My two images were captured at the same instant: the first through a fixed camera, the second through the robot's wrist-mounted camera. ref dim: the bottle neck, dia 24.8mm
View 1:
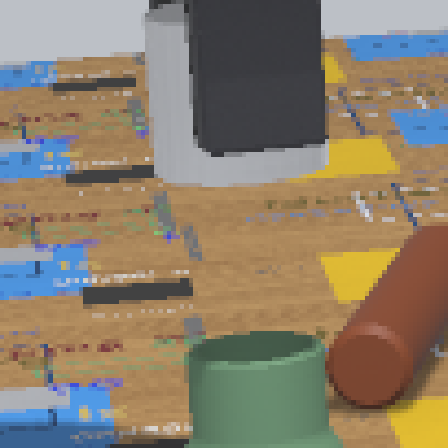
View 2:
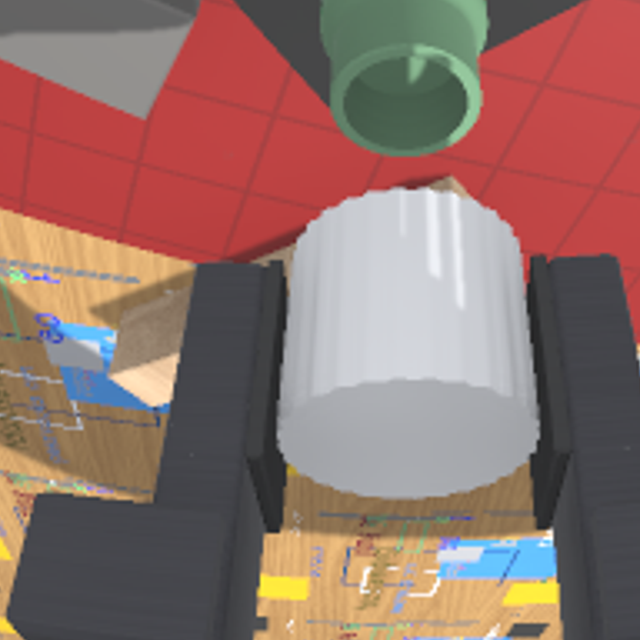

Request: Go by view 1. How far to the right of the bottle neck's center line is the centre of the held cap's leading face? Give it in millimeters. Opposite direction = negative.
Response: 0.0

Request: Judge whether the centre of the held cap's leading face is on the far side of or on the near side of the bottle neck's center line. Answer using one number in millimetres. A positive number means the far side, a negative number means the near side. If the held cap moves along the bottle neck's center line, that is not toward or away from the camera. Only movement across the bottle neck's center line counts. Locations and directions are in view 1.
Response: +0.2

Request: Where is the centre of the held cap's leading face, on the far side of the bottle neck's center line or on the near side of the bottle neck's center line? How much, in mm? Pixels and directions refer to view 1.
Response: 0.2 mm to the far side
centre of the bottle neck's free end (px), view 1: [254, 347]
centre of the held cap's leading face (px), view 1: [242, 167]
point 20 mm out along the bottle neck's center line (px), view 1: [247, 239]
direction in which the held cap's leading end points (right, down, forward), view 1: [0.05, 0.99, 0.16]
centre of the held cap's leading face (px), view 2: [407, 264]
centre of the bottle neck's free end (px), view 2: [405, 105]
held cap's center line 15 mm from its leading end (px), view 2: [407, 352]
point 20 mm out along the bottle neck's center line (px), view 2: [407, 194]
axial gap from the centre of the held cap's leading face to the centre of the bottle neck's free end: 33.3 mm
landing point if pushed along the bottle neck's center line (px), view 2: [404, 105]
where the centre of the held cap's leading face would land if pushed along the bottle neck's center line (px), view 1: [254, 347]
